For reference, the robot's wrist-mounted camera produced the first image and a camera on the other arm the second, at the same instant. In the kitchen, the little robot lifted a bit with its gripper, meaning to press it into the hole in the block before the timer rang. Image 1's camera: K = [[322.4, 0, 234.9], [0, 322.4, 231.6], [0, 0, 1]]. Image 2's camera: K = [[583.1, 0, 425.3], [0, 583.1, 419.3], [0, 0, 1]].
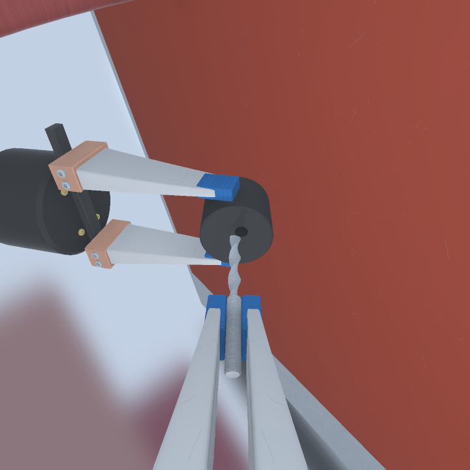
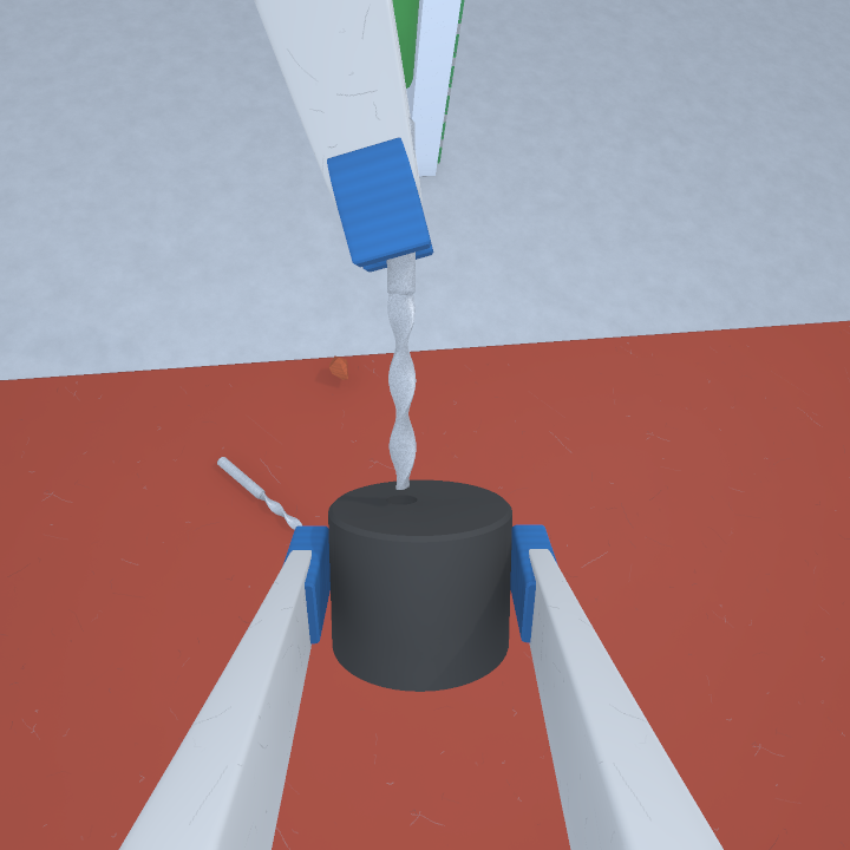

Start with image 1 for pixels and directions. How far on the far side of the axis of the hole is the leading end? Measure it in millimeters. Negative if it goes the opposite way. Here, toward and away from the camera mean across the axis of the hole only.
1
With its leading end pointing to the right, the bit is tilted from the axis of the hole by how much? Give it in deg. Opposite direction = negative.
0.0
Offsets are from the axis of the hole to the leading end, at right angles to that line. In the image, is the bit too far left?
Yes
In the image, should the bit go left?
No
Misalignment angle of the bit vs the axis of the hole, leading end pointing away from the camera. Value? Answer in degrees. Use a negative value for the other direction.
0.0
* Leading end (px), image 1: (235, 237)
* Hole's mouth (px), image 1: (241, 231)
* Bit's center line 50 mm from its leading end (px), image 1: (233, 305)
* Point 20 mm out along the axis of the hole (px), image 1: (241, 254)
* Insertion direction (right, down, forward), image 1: [0.01, -0.62, 0.79]
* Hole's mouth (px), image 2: (401, 499)
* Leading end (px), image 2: (402, 486)
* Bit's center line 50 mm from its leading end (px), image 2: (401, 274)
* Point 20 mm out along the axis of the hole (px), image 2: (401, 421)
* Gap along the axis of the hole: 5 mm
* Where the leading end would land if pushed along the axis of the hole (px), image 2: (403, 504)
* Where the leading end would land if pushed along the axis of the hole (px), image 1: (235, 232)
